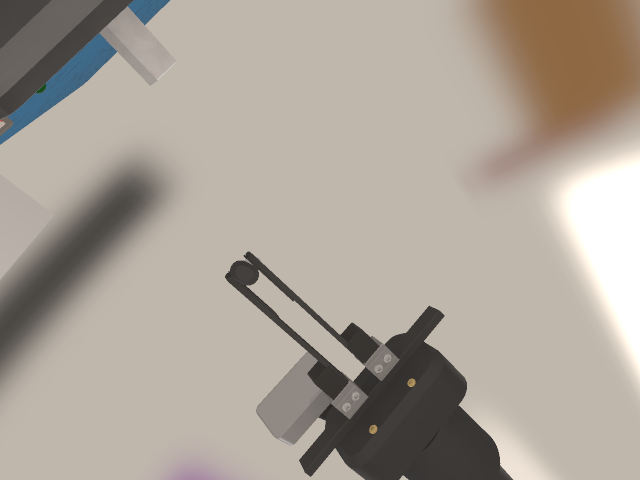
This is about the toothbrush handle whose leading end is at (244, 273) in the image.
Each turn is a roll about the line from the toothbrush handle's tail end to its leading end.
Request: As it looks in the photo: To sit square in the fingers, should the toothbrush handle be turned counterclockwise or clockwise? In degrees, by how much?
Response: clockwise, 16°
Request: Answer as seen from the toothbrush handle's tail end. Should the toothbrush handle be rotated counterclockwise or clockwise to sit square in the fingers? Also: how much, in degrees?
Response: counterclockwise, 16°
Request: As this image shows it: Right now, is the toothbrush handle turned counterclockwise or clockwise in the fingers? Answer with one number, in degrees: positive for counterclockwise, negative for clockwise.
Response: 16
